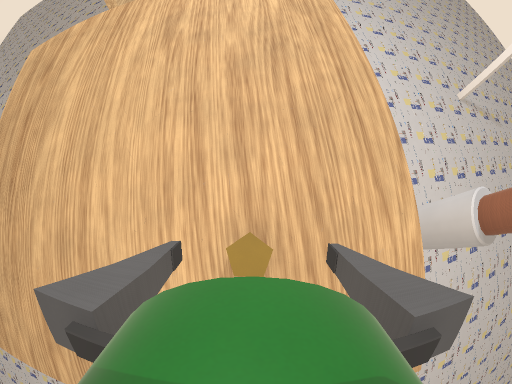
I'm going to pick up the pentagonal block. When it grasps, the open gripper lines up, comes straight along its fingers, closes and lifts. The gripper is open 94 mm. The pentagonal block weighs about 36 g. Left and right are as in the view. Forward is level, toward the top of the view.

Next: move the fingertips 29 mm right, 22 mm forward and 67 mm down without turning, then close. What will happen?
A finger catches its edge, and pushes it aside.

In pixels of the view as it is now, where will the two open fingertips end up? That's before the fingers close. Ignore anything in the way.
(235, 226) and (333, 226)
